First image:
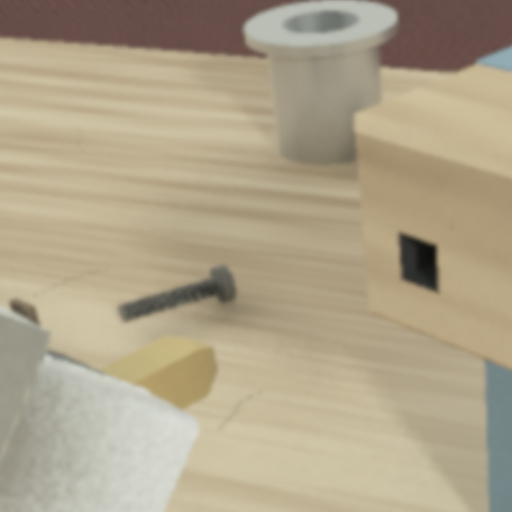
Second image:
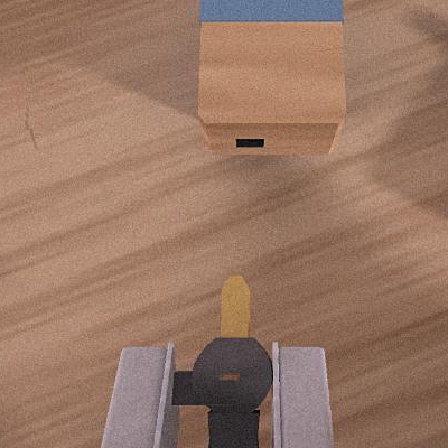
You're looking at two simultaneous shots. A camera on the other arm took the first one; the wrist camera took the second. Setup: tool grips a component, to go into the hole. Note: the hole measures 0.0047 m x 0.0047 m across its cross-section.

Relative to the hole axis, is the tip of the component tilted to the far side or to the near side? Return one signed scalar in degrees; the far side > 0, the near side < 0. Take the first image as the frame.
-1

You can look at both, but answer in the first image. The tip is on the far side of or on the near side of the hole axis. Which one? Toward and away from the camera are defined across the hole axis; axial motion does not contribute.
far side

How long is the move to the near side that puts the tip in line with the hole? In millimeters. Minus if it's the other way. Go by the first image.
1.9

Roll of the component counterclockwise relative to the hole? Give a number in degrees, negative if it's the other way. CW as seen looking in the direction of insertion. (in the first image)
2

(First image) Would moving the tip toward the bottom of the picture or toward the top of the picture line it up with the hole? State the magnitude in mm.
down, 1.0 mm

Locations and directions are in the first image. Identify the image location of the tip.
(207, 354)

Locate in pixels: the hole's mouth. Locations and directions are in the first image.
(418, 262)

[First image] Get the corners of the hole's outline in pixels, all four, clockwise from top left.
(397, 230), (437, 244), (439, 294), (400, 279)

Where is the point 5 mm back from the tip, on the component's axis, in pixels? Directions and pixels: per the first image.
(157, 381)

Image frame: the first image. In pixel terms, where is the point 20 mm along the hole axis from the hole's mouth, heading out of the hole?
(244, 350)

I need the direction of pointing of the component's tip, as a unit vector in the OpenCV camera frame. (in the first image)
[0.71, -0.45, 0.55]

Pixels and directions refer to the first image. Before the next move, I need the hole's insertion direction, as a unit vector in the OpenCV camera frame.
[0.71, -0.43, 0.56]

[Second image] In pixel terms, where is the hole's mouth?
(250, 143)

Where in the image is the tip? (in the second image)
(236, 276)

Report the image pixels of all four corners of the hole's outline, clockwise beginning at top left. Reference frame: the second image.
(235, 138), (264, 138), (263, 147), (236, 147)

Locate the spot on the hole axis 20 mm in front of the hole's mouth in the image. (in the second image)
(249, 263)

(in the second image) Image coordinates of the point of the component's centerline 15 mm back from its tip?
(234, 378)

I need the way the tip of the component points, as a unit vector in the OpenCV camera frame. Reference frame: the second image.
[0.00, -0.95, 0.32]

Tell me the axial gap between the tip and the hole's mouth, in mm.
22.1 mm

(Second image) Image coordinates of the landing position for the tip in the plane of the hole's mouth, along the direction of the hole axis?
(237, 143)

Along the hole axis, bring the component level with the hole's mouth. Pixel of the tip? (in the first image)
(401, 258)
